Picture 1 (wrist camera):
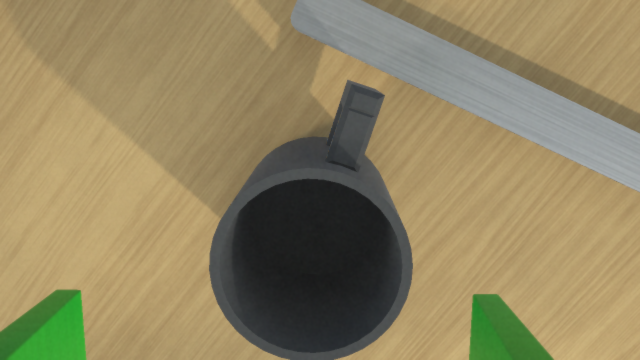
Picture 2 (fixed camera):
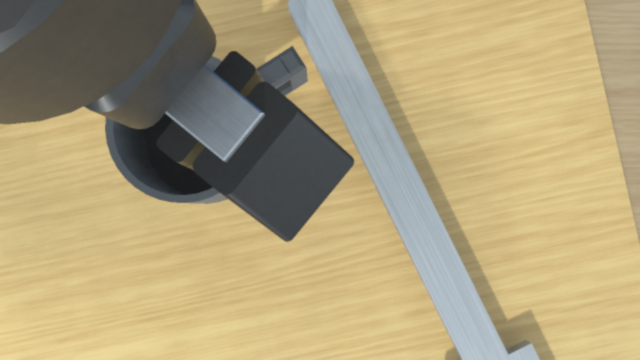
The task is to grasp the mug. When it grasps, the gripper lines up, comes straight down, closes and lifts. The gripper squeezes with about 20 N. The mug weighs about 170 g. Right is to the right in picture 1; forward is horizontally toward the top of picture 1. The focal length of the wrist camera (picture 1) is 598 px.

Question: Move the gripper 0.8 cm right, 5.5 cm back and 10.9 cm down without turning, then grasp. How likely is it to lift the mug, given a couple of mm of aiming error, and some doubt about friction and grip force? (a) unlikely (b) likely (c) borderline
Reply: a

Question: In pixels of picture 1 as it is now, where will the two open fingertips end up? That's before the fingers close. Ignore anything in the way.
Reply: (226, 346) and (418, 349)

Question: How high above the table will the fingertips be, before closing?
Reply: 5.3 cm

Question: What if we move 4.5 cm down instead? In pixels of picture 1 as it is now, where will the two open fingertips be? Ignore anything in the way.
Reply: (153, 268) and (432, 271)
